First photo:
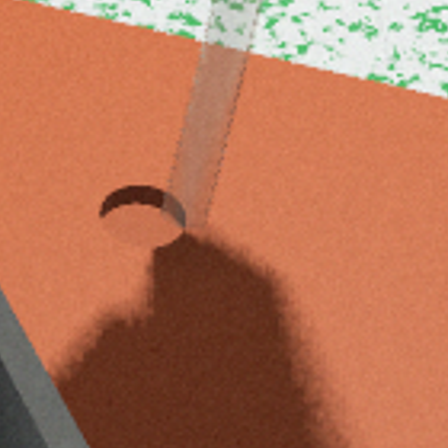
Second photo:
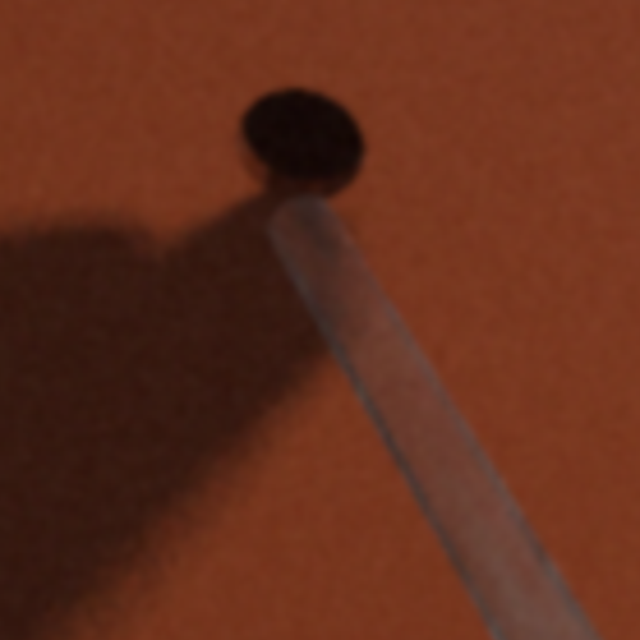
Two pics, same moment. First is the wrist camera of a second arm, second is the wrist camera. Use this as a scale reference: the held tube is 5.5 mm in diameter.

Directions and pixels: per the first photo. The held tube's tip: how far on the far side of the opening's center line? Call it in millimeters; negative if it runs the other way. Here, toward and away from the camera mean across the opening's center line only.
-3

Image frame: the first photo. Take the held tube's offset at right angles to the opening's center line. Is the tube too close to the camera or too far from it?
Too close

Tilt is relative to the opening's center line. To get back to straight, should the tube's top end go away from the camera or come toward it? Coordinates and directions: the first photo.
Toward

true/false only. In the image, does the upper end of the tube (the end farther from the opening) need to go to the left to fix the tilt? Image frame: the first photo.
true

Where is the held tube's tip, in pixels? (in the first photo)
[183, 218]

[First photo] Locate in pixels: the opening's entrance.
[143, 216]

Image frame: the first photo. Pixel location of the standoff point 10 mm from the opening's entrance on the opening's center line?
[150, 157]

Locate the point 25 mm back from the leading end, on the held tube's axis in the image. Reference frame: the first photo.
[232, 24]

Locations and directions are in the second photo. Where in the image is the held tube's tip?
[303, 228]

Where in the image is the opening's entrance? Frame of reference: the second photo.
[300, 146]

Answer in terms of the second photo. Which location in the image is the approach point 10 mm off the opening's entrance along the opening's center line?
[285, 211]

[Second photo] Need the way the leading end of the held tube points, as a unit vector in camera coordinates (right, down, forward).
[-0.35, -0.48, 0.80]

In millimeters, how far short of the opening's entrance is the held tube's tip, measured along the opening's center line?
4 mm

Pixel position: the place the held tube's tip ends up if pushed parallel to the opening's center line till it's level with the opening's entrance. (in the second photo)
[309, 206]

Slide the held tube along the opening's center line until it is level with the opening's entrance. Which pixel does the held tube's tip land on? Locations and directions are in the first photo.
[180, 238]

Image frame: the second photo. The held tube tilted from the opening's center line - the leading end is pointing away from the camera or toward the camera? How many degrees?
Away, 12.2°
